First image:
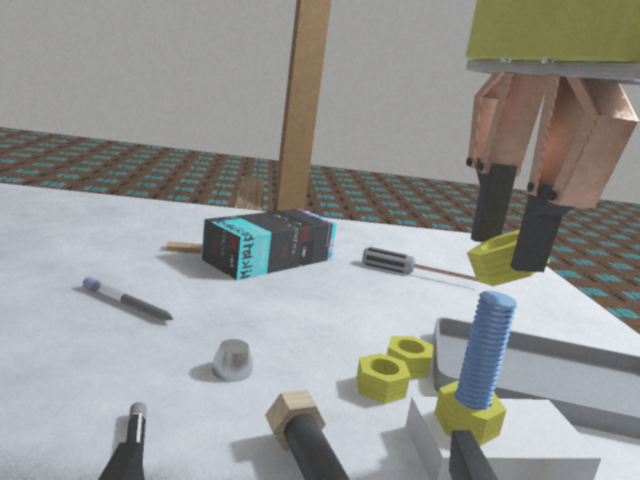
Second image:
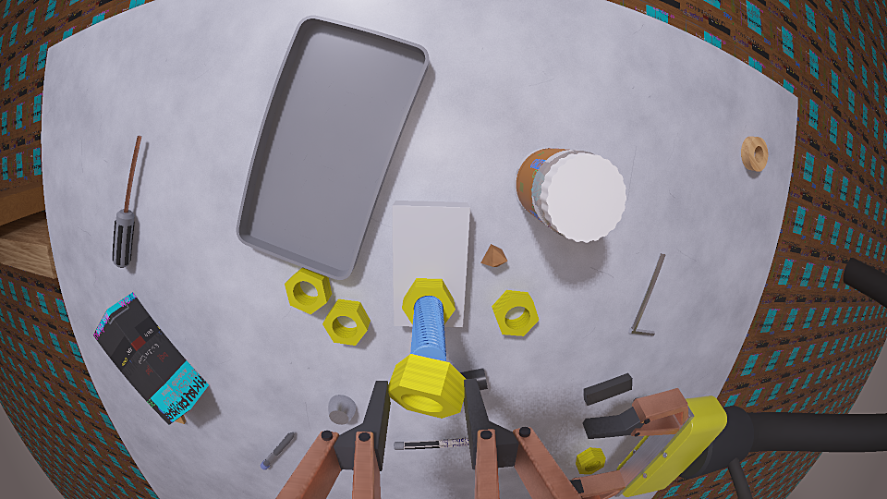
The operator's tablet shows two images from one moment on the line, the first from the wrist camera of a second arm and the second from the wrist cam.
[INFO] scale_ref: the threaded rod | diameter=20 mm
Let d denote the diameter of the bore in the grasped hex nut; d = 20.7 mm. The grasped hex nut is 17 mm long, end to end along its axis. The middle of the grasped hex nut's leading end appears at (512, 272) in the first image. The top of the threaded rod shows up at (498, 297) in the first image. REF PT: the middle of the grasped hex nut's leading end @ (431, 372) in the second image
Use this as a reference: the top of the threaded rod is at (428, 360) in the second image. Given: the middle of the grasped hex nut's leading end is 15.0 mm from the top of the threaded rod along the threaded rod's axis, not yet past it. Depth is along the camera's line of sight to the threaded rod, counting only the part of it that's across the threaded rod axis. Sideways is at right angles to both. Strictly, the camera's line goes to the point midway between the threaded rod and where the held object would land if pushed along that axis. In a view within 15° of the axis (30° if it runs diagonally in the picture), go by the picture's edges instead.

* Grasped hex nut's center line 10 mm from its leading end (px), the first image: (506, 254)
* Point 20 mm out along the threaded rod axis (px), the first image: (507, 261)
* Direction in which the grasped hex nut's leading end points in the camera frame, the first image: [0.37, 0.92, 0.10]
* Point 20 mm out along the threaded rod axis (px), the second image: (428, 384)
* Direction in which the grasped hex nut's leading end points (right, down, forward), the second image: [0.24, -0.70, 0.68]
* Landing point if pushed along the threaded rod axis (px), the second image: (431, 355)
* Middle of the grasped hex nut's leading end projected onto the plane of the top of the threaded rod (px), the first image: (505, 299)
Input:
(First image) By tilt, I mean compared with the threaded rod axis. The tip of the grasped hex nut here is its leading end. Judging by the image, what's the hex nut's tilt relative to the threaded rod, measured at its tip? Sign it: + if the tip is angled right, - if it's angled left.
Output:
32°
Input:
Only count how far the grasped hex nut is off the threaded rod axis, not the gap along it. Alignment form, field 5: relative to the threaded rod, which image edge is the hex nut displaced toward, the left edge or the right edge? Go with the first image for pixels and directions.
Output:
Right edge
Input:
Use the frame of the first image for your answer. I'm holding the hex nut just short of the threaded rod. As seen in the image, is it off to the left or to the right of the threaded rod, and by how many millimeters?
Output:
To the right, 3.6 mm
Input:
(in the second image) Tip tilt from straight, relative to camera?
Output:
28° toward the camera.
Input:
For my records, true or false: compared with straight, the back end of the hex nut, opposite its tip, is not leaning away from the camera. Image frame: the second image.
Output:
False
